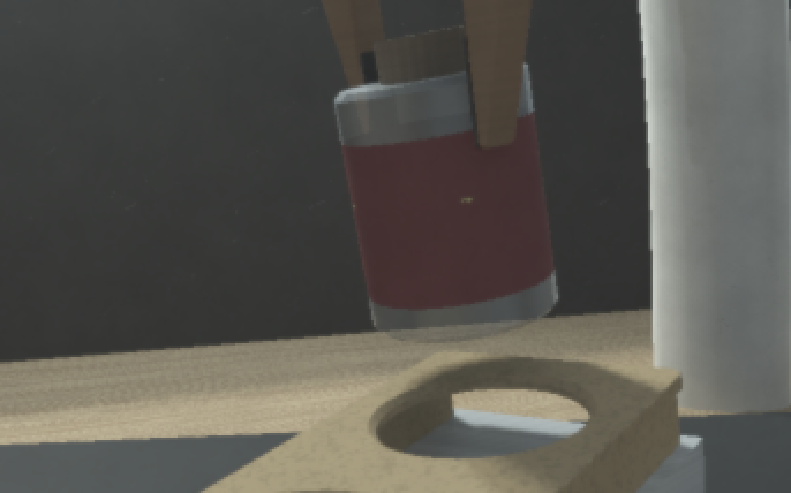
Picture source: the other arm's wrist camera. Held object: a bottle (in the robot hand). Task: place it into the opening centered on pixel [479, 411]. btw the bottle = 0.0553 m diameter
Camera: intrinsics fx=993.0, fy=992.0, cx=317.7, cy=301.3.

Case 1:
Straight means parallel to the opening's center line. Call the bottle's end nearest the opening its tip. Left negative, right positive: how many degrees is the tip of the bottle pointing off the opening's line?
2°

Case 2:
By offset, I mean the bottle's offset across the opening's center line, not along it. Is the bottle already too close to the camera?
No

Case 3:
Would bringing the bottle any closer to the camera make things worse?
No

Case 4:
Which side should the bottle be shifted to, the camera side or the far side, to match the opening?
The camera side, 35.7 mm.
